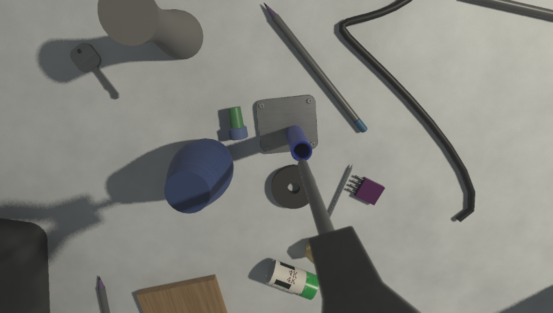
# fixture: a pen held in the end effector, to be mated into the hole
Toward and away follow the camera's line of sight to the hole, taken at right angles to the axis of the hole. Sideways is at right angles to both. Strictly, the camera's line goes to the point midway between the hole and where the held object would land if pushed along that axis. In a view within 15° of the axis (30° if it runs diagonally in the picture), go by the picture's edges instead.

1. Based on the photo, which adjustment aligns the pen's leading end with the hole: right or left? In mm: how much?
2.4 mm right
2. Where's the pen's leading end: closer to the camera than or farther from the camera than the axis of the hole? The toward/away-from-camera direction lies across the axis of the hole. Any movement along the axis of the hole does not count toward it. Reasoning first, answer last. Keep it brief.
Leading end at (300, 157), hole at (301, 151)
Gap along the axis ≈ 3.0 mm
Pushed straight in, it lands at (300, 156)
Its miss has a component of 4.4 px farther from the camera
Scale that way ≈ 1.31 px/mm
Offset = 4.4 / 1.31 = 3.4 mm
So: farther
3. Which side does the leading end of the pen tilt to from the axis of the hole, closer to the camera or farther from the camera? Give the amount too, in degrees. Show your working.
If it were straight, the pen would be seen about 17° from end-on
It's seen about 19° from end-on
Its rear end leans 19 - 17 = 2° farther from the camera, so its leading end points closer to the camera
So: 2° closer
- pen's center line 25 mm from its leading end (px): (304, 169)
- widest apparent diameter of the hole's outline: 16 px
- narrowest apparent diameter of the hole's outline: 15 px
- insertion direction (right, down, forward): [-0.02, -0.27, 0.96]
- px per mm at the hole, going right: 1.4
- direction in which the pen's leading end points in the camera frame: [-0.03, -0.31, 0.95]
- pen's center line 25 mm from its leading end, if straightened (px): (304, 168)
